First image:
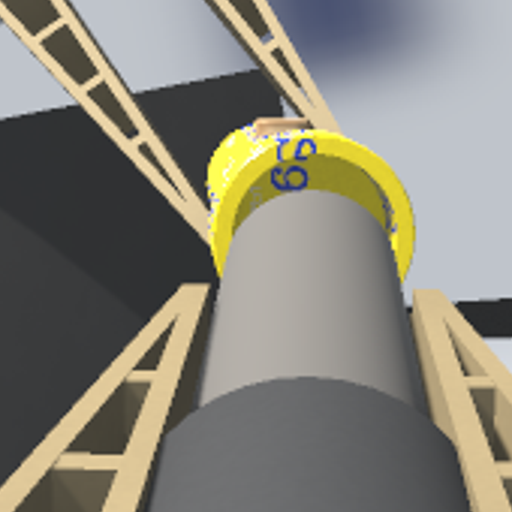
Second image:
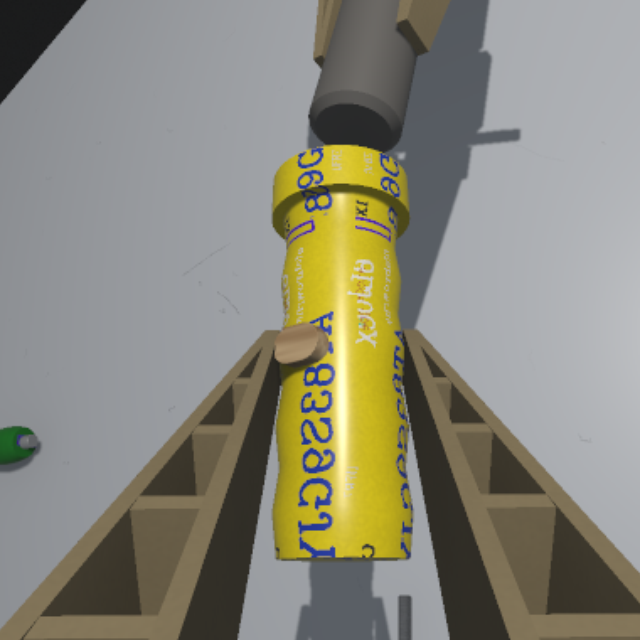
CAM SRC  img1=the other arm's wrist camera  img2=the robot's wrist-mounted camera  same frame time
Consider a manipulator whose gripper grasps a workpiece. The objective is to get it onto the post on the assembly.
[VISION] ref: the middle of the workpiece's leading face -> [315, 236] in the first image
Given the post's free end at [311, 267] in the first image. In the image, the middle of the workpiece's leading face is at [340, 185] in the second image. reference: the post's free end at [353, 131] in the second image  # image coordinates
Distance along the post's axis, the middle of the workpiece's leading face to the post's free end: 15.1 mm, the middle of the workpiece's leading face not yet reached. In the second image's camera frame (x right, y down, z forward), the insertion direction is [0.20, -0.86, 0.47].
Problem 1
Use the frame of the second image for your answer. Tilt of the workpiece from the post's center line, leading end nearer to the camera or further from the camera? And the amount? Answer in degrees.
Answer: 0.9° nearer

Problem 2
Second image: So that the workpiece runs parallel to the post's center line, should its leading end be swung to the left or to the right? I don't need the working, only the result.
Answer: right

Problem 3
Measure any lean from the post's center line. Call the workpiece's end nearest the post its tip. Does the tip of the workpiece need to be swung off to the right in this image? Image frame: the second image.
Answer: Yes.

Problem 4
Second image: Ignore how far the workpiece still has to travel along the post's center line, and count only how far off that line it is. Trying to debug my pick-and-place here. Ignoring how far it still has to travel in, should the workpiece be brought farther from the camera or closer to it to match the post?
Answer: Closer

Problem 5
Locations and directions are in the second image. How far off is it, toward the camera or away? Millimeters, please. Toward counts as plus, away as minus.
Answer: -0.9 mm
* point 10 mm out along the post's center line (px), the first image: [311, 243]
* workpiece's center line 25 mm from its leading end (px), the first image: [293, 212]
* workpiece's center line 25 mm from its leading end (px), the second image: [341, 286]
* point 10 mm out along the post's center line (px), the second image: [344, 165]
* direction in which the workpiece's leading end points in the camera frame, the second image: [0.00, -0.90, 0.44]
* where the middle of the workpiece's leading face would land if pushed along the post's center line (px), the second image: [353, 134]
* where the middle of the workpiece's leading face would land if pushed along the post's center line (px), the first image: [314, 272]
